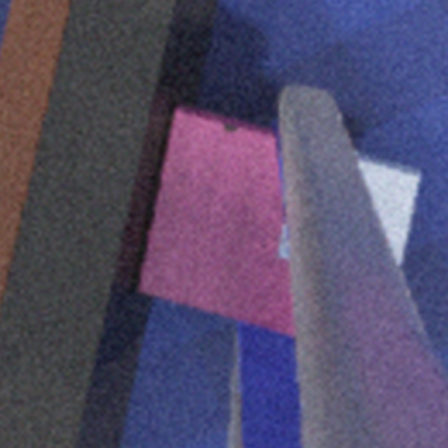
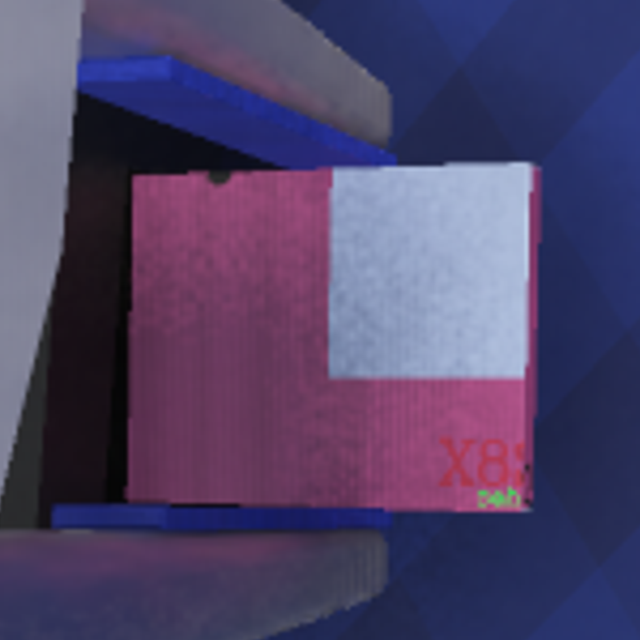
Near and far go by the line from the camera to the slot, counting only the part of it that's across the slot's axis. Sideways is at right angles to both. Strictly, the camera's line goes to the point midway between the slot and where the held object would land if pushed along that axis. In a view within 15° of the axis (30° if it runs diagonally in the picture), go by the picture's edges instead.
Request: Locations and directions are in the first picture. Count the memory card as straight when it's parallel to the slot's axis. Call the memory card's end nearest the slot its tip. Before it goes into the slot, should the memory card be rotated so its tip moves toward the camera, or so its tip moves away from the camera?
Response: It should be rotated so its tip moves away from the camera.
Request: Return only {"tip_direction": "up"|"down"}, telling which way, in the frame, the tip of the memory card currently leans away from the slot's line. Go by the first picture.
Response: {"tip_direction": "down"}
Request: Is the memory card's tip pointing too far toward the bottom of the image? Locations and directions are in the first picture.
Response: Yes
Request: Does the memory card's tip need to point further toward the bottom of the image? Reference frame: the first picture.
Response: No
